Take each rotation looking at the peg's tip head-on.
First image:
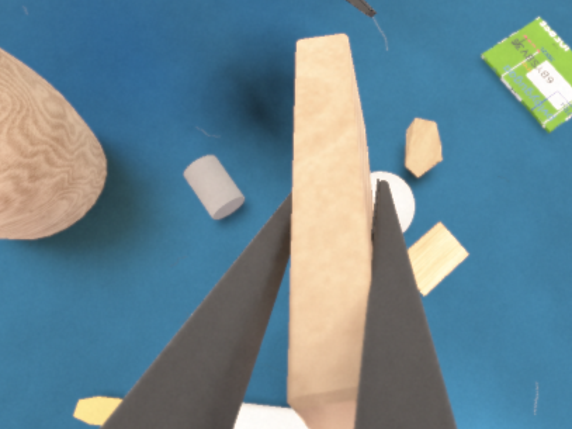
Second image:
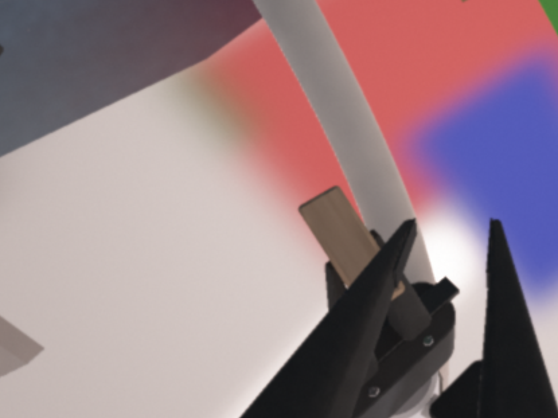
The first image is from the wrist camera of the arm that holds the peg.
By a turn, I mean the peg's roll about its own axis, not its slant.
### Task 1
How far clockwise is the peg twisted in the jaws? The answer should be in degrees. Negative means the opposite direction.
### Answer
4
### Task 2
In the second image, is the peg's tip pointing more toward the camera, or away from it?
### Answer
toward
